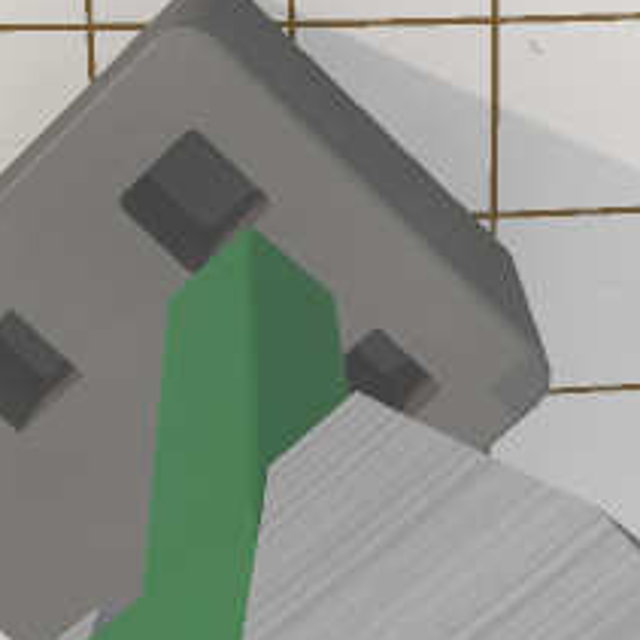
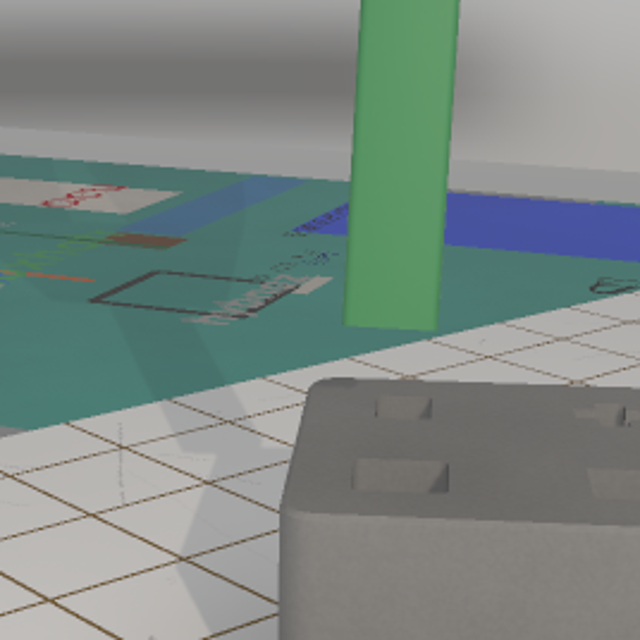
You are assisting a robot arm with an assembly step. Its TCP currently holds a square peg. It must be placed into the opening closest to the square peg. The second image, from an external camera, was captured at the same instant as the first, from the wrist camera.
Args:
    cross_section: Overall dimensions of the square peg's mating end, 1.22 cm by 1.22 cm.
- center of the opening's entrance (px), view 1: (194, 203)
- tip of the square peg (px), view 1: (251, 303)
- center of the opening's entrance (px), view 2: (400, 475)
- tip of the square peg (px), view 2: (389, 322)
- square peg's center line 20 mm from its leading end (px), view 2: (399, 167)
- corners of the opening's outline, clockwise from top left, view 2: (353, 458), (448, 461), (449, 494), (349, 490)
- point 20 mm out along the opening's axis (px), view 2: (405, 324)
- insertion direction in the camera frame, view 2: [-0.01, 0.95, 0.30]
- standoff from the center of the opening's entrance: 1.82 cm
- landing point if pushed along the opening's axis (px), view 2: (385, 454)
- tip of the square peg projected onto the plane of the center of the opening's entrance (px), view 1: (260, 241)
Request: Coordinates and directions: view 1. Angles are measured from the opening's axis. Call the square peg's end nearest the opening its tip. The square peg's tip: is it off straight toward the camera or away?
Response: Toward, by 5°.
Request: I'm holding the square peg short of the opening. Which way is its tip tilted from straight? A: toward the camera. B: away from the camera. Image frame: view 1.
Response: A
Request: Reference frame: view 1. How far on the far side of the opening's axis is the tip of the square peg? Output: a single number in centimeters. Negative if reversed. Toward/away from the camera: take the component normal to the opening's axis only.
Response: 0.26
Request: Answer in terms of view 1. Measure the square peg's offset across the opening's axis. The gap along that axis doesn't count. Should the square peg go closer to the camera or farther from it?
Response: Closer
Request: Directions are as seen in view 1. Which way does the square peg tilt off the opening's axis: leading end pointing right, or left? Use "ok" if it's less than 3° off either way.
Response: left
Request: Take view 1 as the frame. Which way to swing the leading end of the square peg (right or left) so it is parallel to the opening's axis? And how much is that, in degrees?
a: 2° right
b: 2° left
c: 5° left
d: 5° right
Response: d
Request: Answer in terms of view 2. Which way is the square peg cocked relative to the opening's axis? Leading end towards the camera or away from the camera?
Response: towards
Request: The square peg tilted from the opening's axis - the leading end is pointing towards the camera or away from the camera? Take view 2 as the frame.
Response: towards
